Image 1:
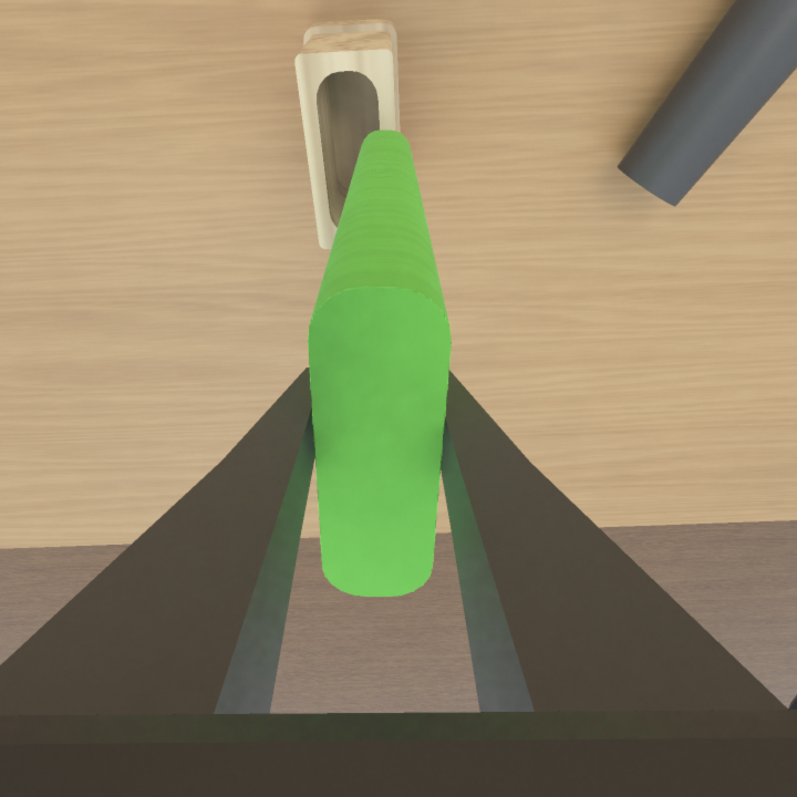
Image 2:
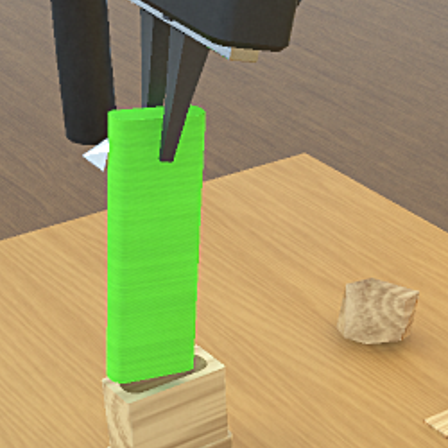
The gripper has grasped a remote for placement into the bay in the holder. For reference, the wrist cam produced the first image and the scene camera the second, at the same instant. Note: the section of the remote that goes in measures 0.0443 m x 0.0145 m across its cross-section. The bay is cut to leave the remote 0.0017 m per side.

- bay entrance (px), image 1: (352, 159)
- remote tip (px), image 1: (385, 209)
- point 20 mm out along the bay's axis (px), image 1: (349, 181)
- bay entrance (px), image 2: (163, 373)
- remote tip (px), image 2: (150, 370)
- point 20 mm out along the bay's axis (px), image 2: (160, 338)
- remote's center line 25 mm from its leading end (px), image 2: (151, 324)
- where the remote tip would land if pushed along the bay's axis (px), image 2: (152, 389)
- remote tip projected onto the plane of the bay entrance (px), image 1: (384, 197)

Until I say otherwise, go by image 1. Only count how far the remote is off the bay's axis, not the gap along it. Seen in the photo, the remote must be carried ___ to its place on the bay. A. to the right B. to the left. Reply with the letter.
B

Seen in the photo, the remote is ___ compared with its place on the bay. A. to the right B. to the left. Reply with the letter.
A

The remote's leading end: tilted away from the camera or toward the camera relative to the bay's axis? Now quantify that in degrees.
away, 7 degrees

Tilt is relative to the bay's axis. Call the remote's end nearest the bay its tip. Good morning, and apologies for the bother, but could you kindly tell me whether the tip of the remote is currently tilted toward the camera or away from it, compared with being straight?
Away

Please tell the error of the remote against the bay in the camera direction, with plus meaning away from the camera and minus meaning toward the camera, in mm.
+11 mm

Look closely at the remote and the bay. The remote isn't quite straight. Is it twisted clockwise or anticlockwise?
clockwise

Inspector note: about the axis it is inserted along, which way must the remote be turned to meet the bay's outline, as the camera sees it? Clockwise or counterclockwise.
counterclockwise

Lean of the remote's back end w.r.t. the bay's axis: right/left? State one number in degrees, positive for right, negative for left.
-1
